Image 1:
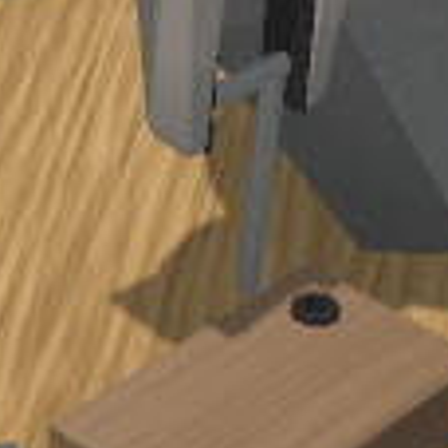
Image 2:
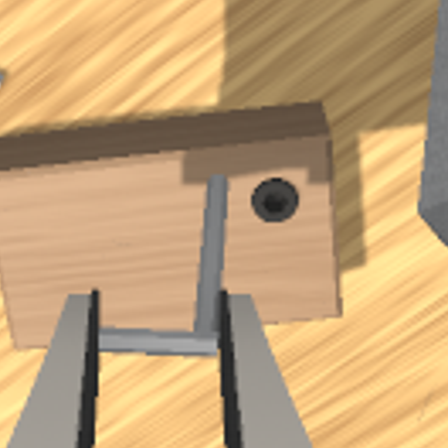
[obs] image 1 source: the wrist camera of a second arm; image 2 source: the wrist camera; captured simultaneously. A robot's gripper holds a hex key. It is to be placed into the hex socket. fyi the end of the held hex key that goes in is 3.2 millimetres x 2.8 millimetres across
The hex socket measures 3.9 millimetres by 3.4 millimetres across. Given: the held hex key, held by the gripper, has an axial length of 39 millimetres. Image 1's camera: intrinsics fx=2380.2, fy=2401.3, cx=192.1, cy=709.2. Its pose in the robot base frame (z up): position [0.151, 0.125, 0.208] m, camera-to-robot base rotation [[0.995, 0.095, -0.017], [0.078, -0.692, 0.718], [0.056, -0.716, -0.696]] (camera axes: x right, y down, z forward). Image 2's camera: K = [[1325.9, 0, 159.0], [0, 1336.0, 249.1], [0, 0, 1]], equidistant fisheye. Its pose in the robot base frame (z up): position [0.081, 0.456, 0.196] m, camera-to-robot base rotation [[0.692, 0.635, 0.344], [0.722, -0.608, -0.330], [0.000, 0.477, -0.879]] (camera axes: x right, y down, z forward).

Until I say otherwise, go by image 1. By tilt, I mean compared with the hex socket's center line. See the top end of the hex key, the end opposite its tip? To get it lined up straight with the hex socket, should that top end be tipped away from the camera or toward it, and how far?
Away from the camera, 8 degrees.
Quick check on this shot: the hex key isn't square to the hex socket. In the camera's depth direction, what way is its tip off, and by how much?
Away from the camera, 8°
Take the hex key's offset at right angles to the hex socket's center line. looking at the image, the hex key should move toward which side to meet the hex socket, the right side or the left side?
the right side
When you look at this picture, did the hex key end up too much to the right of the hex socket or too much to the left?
left
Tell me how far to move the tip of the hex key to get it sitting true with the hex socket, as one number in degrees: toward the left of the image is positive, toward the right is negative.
-2°
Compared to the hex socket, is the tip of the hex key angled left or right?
Left.
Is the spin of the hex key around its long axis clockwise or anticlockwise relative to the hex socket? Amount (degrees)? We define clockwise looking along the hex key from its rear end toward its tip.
Unclear from this view: probably between 14° clockwise and 26° anticlockwise. I'd look again from closer, or from another side.
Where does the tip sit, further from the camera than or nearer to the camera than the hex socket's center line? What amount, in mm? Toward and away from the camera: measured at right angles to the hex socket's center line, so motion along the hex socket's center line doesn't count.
3.0 mm nearer
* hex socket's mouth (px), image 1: (316, 304)
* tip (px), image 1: (246, 291)
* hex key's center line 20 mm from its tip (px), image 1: (260, 177)
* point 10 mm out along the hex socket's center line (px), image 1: (322, 243)
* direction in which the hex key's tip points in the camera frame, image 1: [-0.08, 0.61, 0.79]
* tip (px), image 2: (217, 181)
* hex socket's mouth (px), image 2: (275, 203)
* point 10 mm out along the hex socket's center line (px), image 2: (280, 234)
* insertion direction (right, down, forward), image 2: [0.00, -0.48, 0.88]
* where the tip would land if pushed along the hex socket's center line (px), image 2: (217, 172)
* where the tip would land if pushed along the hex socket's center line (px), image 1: (244, 310)
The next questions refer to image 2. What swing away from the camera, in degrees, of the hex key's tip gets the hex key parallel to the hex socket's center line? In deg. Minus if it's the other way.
+6
